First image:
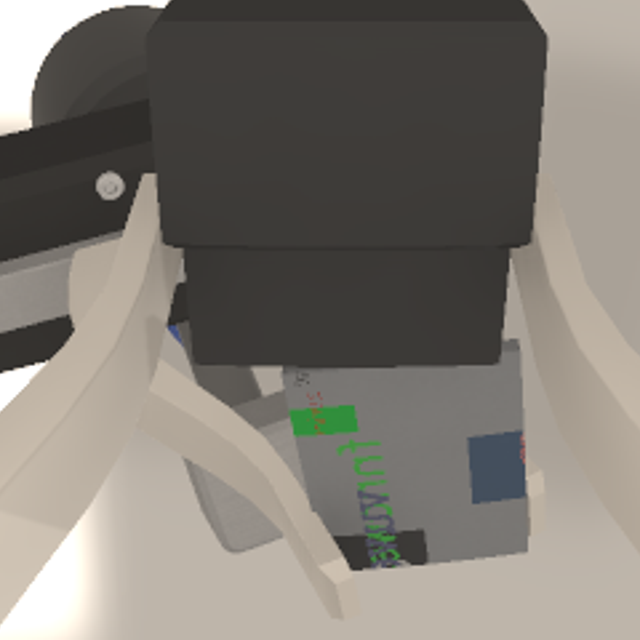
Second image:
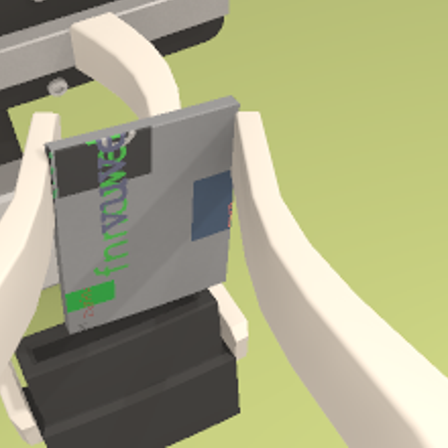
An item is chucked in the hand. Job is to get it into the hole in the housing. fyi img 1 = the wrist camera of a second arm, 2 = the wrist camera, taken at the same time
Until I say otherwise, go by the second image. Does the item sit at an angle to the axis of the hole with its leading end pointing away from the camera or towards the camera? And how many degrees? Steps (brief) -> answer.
If it were straight, the item would be seen about 38° from end-on
It's seen about 41° from end-on
Its back end leans 41 - 38 = 3° away from the camera, so its leading end points towards the camera
Answer: Towards, 3°
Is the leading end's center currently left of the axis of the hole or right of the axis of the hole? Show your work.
Leading end at (147, 304), hole at (113, 322)
Gap along the axis ≈ 1.7 mm
Pushed straight in, it lands at (149, 311)
Its miss has a component of 37.4 px right
Scale that way ≈ 7.05 px/mm
Offset = 37.4 / 7.05 = 5.3 mm
Answer: Right
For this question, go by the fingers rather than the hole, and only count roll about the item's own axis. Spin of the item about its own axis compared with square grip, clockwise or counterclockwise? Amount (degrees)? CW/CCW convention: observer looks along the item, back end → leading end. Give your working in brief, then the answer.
Across its leading end, its midline runs from (67, 329) to (222, 277)
Square in the fingers, that would run from (62, 303) to (232, 301)
So it's rolled about 24° counterclockwise
Answer: Counterclockwise, 24°
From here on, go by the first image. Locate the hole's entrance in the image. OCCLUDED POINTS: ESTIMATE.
(346, 347)
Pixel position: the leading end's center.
(400, 357)
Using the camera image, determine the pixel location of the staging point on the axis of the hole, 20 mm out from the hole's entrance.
(346, 487)
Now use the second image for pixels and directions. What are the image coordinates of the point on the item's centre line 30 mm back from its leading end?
(146, 136)
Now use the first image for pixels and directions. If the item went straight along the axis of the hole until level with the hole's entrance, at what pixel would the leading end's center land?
(400, 344)
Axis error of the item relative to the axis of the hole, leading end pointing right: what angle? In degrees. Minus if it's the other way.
-7
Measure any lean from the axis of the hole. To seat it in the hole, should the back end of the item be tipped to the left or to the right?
left
